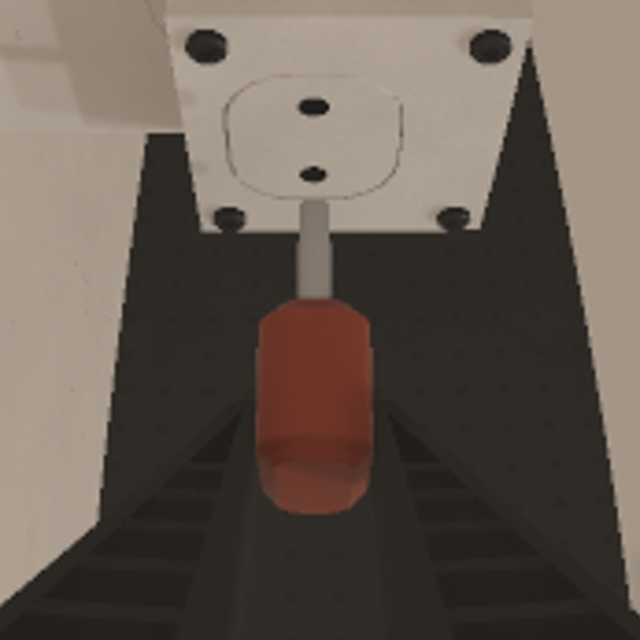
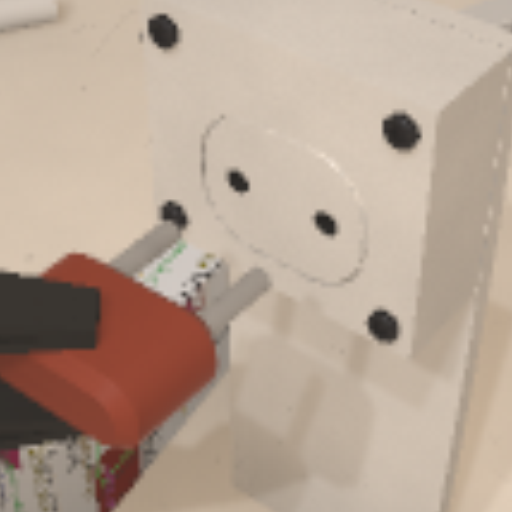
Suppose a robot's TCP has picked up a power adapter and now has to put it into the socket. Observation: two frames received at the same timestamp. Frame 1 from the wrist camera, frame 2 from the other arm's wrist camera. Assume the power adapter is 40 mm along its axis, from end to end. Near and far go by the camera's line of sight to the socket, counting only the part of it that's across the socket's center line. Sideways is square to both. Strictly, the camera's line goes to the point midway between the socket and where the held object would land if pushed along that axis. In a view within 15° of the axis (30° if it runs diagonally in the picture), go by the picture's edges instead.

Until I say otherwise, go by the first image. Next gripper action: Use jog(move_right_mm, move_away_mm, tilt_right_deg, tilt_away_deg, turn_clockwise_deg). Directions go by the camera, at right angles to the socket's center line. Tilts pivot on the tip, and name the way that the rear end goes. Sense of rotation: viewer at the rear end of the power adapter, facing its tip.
jog(-0.1, -0.1, 0, 0, 0)
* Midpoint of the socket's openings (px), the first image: x=313, y=142
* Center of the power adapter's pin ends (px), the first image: x=314, y=236
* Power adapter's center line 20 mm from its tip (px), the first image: x=314, y=357
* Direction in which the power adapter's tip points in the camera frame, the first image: [0.00, -0.77, 0.64]
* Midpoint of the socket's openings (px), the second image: x=280, y=201
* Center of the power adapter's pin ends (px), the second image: x=217, y=252
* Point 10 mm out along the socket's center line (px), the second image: x=244, y=230
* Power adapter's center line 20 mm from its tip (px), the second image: x=135, y=318
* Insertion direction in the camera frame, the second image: [0.69, -0.55, 0.47]
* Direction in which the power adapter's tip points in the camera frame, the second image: [0.69, -0.55, 0.47]
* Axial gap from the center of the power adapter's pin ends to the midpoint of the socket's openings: 17.3 mm
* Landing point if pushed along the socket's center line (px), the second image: x=281, y=201
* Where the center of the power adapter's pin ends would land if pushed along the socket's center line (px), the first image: x=314, y=142
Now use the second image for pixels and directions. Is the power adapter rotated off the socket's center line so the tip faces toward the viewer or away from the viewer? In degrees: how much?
0°
